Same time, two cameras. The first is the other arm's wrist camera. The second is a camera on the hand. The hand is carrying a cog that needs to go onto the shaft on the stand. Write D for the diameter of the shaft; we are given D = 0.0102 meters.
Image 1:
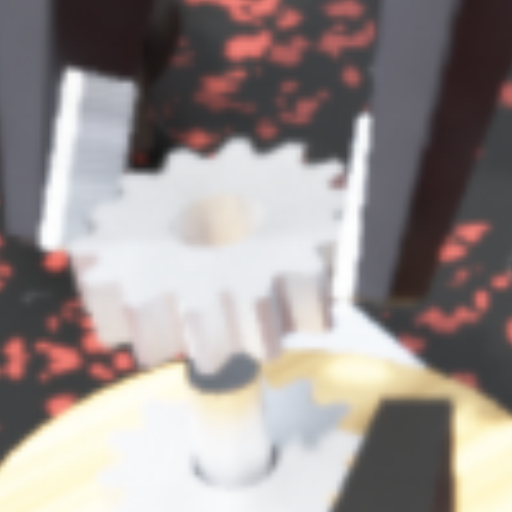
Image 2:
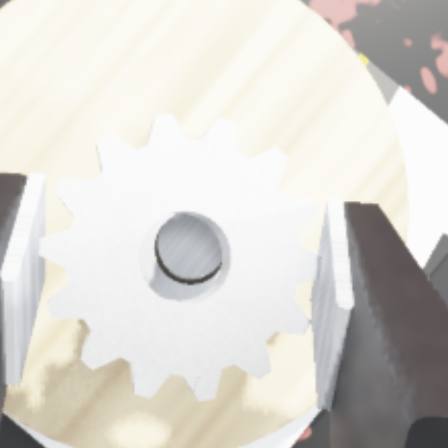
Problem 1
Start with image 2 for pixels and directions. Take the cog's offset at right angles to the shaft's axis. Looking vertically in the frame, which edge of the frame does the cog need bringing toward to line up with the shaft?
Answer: The top edge
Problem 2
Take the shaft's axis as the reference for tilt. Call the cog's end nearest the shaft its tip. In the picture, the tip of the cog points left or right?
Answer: left
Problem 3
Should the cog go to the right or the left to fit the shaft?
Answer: It should go to the right.
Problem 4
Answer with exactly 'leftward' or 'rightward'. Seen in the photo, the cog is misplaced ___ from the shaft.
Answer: leftward
